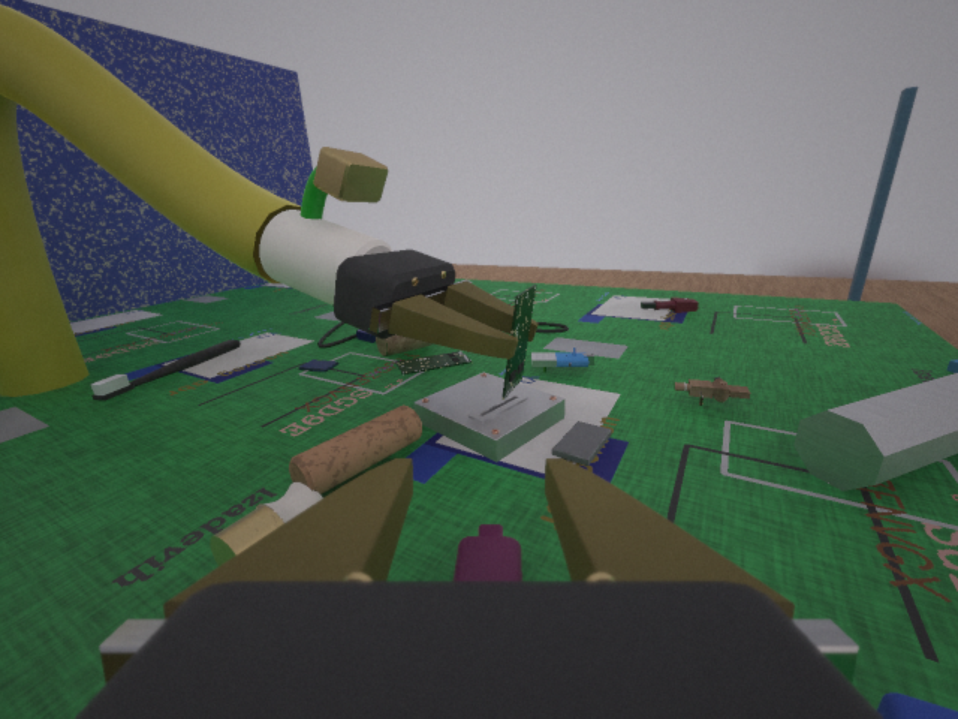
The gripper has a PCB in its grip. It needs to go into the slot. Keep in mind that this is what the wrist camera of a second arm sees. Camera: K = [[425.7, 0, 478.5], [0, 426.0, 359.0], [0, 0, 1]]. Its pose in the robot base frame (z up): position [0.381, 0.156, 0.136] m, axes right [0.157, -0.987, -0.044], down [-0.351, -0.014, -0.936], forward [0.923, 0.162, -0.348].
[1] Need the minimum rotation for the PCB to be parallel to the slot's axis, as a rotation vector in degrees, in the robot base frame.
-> [-9, 3, 0]
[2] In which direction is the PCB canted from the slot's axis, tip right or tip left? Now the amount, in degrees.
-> Left, 8 degrees
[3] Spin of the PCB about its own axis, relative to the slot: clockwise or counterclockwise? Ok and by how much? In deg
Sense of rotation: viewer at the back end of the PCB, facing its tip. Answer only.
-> Counterclockwise, 19 degrees
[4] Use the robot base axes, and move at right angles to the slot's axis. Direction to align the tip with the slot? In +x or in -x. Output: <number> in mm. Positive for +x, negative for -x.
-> -4.1
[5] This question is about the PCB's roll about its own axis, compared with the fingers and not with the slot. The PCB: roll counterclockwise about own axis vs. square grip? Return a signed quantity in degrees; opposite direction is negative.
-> 1
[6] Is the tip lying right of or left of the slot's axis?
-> Right
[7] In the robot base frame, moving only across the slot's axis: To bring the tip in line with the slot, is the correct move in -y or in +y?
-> +y
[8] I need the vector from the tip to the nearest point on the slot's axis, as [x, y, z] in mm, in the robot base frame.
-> [-4.1, 8.2, 0.0]
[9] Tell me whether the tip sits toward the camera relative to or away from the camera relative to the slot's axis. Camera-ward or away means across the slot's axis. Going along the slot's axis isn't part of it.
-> Away
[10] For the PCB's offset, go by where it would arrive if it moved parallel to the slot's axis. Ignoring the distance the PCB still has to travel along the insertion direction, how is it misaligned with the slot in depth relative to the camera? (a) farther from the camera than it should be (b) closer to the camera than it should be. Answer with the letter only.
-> a
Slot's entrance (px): (498, 405)
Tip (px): (512, 389)
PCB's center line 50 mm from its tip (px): (523, 312)
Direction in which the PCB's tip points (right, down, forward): [-0.10, 0.91, 0.41]
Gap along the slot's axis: 9.4 mm
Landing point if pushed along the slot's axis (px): (512, 402)
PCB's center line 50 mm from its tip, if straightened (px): (510, 310)
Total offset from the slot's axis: 9.2 mm
